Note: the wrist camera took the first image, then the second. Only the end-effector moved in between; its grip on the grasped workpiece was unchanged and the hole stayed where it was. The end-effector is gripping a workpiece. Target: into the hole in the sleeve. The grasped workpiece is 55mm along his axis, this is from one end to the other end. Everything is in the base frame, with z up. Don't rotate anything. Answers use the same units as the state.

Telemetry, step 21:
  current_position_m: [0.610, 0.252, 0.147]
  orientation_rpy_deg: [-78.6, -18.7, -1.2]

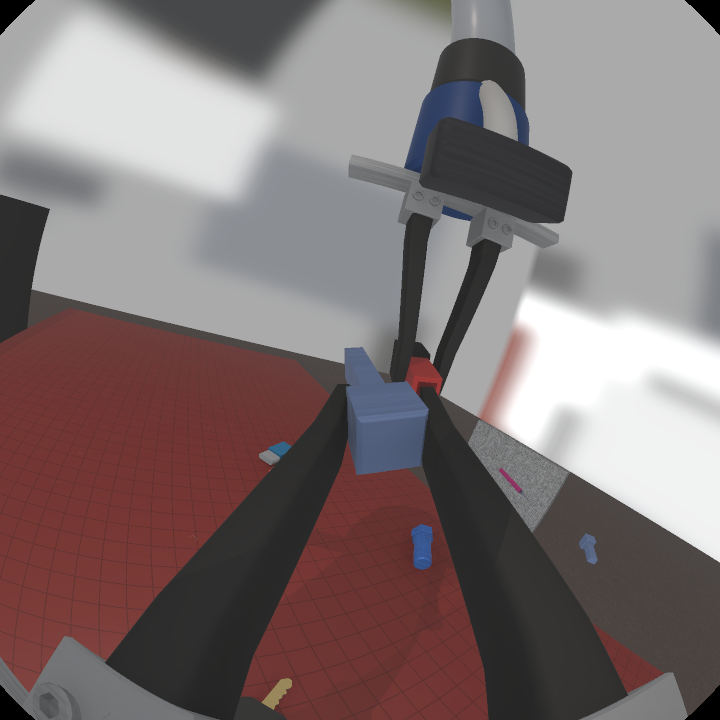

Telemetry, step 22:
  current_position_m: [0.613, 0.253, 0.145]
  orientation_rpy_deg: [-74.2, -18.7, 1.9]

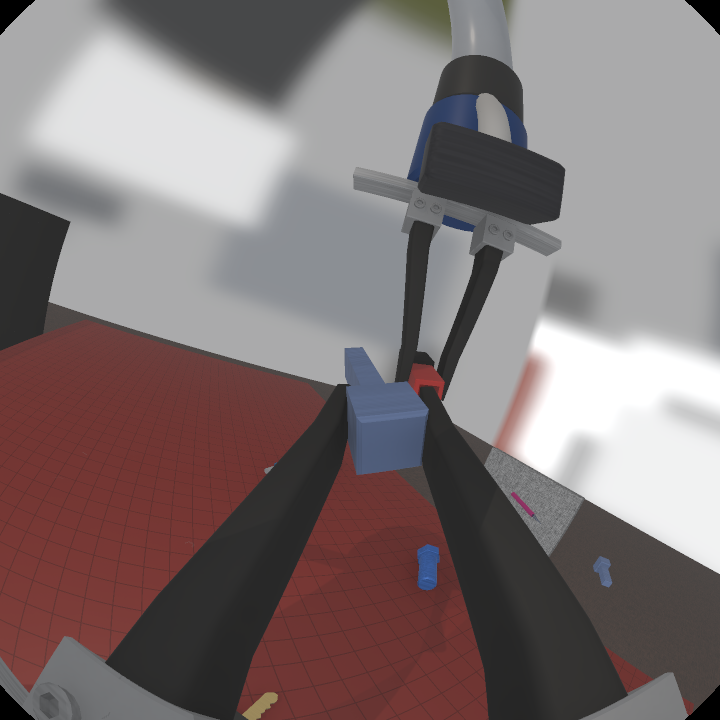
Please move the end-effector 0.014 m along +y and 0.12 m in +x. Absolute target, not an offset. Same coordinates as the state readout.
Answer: [0.733, 0.267, 0.145]

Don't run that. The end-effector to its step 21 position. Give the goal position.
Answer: [0.610, 0.252, 0.147]

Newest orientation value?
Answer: [-74.2, -18.7, 1.9]
